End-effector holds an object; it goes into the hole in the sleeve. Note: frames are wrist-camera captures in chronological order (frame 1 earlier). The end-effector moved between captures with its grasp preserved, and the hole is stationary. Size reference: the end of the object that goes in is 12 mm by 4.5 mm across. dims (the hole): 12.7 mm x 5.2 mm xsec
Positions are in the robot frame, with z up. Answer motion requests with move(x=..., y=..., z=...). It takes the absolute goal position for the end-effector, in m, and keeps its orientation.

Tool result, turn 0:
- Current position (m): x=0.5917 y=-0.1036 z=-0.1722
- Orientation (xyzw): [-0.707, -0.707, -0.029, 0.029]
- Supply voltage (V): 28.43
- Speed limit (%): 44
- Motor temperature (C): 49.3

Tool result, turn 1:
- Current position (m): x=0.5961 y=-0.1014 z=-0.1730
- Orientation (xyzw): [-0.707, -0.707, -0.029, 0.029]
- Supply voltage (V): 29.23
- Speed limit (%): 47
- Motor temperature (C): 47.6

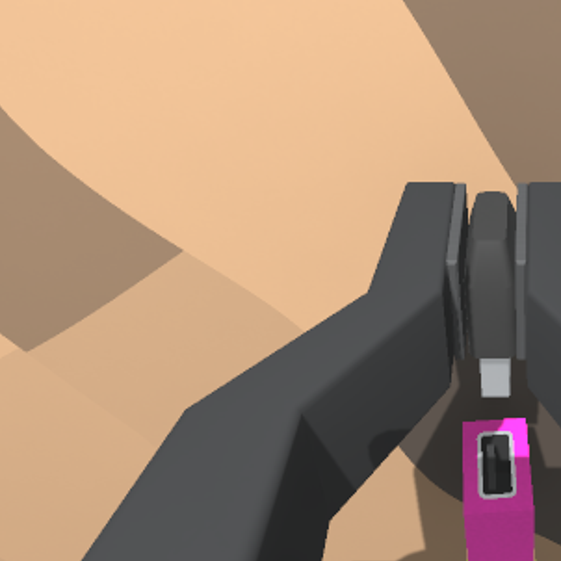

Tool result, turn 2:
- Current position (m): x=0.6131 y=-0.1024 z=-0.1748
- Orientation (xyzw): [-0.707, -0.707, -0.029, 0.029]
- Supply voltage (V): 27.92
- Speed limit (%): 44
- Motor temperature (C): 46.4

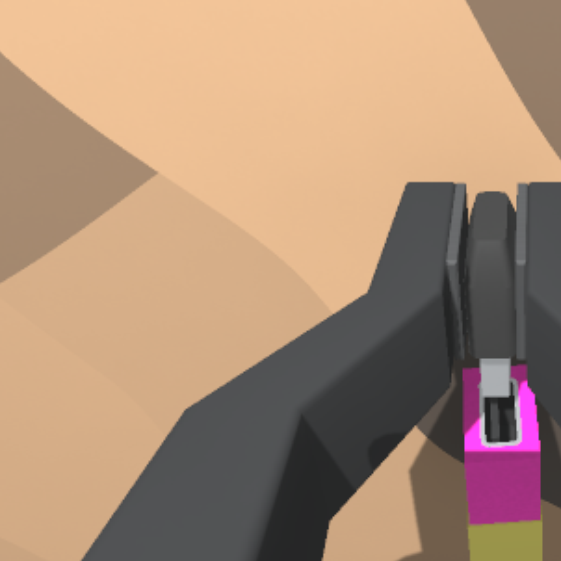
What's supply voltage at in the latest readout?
27.92 V
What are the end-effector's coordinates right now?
x=0.6131 y=-0.1024 z=-0.1748
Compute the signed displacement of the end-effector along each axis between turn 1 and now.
x=0.0170 y=-0.0010 z=-0.0018
